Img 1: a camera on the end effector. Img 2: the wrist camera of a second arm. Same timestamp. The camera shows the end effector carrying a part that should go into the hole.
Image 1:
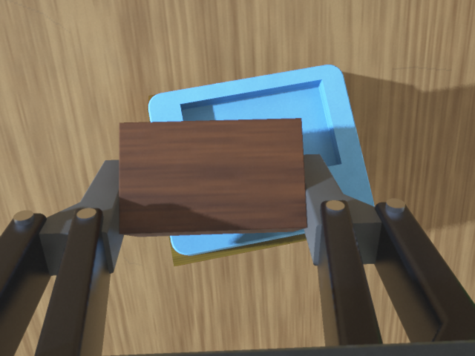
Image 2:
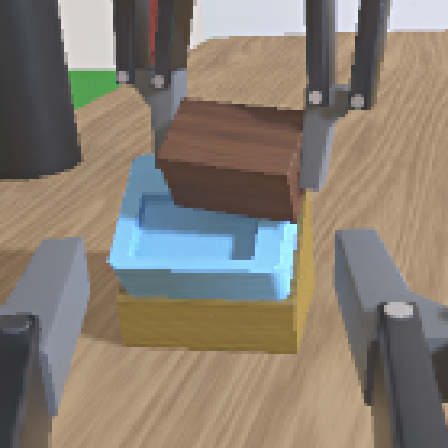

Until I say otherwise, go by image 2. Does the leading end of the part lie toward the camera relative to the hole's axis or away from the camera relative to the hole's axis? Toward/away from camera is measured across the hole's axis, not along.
Away
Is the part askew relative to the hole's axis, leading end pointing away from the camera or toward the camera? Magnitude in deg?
Toward, 1°
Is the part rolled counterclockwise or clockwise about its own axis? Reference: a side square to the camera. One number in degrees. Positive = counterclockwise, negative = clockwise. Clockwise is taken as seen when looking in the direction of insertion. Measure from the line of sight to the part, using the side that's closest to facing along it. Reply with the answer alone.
-28
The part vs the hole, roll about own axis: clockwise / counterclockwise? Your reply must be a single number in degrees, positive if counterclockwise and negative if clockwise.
-9
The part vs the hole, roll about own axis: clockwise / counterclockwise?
Clockwise
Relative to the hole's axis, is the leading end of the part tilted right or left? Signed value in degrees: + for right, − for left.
-1
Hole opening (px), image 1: (260, 133)
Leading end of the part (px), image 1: (215, 188)
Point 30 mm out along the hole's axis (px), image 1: (268, 107)
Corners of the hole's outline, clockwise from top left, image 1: (179, 104), (322, 79), (341, 164), (195, 191)
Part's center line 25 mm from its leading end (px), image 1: (212, 177)
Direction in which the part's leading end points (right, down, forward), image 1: [-0.03, 0.15, 0.99]
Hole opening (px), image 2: (195, 224)
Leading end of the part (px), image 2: (245, 184)
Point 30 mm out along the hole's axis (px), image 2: (176, 179)
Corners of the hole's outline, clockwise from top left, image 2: (142, 192), (262, 192), (253, 259), (127, 257)
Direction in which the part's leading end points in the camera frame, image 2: [0.15, 0.53, 0.84]
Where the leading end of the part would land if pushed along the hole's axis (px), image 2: (247, 190)
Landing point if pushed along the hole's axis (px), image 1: (215, 190)
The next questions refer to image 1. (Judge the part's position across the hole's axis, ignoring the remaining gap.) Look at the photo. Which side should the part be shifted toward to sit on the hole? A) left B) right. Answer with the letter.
B
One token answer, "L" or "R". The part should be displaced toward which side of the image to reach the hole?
R
